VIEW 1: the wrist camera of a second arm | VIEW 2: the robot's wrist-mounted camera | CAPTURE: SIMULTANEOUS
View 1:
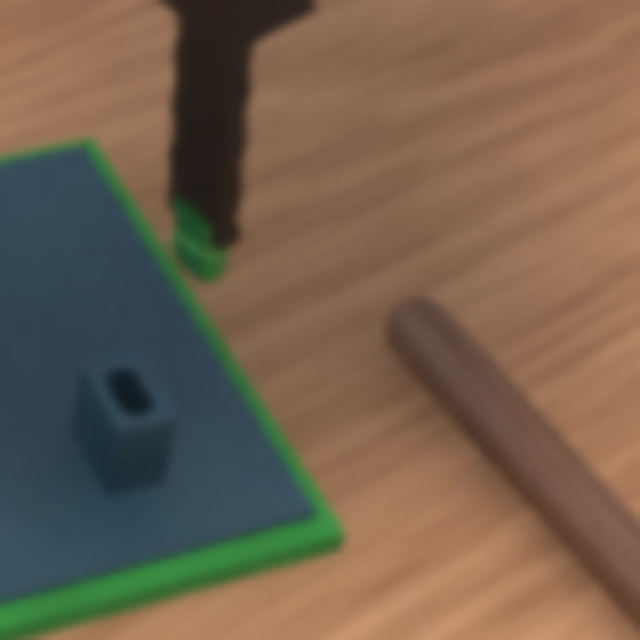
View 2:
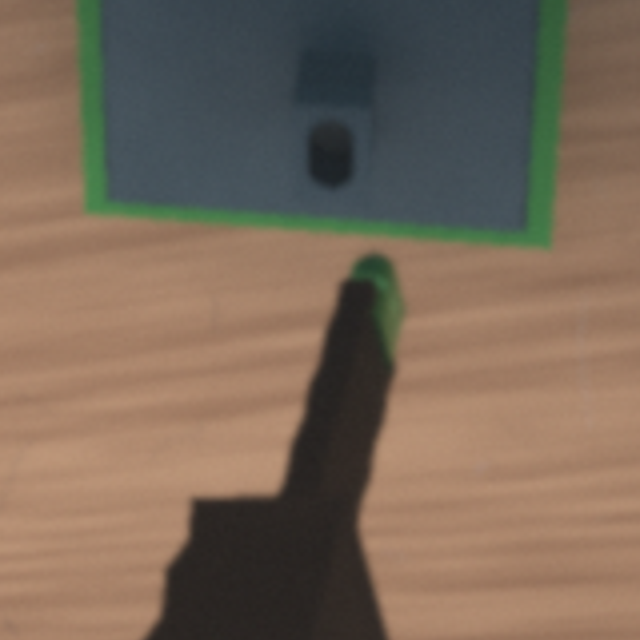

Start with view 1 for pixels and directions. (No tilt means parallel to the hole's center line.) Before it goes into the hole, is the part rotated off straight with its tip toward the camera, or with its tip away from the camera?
It's rotated with its tip away from the camera.
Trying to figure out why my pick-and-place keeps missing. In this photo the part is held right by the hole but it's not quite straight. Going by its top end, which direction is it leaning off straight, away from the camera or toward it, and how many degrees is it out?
Toward the camera, 4°
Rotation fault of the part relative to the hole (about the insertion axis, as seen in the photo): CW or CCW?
CCW
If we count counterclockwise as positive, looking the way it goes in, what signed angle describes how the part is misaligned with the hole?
14°
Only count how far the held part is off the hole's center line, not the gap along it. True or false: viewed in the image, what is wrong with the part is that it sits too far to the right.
True
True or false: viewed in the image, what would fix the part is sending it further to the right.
False
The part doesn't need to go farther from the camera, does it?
No, it doesn't.
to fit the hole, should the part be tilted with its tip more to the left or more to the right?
left
